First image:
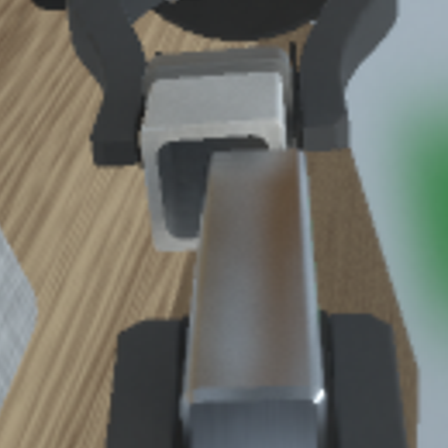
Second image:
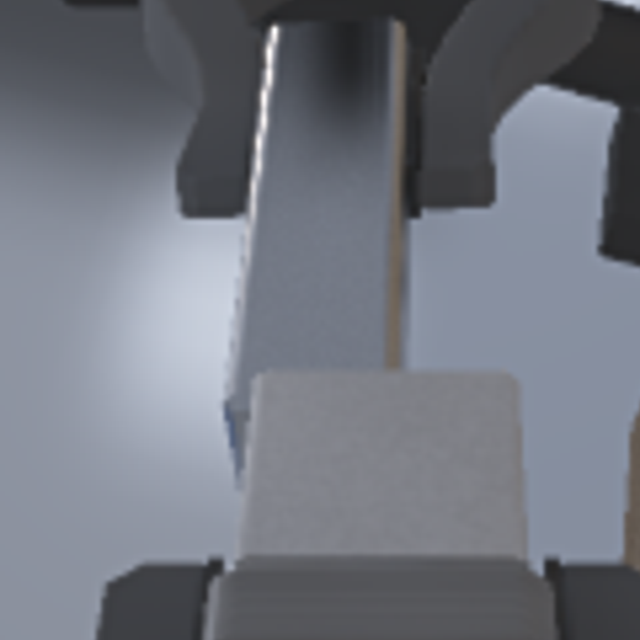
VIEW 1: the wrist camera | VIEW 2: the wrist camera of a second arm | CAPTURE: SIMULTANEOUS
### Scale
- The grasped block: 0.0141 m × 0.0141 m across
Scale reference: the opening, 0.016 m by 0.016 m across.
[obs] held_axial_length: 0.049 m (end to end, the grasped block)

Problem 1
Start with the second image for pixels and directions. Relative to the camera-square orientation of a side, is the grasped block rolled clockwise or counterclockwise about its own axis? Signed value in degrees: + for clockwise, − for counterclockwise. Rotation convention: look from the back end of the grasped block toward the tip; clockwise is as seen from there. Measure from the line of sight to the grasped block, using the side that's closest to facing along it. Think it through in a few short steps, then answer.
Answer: Across its tip, its midline runs from (240, 459) to (392, 454)
Square to the camera, that would run from (240, 452) to (392, 460)
So it's rolled about 8° clockwise
So: 8

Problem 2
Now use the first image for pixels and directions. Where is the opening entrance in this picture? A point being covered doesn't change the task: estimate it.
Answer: (216, 188)

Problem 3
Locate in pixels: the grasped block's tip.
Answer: (257, 190)

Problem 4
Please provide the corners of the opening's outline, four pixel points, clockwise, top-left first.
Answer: (154, 142), (268, 133), (277, 232), (167, 240)

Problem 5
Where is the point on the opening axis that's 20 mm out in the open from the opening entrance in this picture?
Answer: (210, 271)

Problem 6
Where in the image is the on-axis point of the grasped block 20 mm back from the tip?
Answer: (256, 274)

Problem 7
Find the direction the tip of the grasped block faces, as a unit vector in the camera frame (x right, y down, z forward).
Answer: [-0.01, -0.31, 0.95]

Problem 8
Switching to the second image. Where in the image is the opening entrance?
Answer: (387, 451)

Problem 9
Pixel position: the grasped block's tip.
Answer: (316, 456)

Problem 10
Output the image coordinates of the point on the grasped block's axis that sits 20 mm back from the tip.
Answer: (328, 273)

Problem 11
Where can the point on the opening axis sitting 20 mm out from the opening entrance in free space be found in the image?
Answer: (392, 268)

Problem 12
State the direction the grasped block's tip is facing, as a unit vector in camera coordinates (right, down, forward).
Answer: [0.00, 0.60, -0.80]

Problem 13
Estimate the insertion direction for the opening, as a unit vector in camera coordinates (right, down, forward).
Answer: [0.00, 0.60, -0.80]

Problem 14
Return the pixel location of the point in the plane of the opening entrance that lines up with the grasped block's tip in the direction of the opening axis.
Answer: (316, 458)

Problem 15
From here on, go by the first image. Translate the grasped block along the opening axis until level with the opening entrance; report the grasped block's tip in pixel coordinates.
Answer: (257, 190)
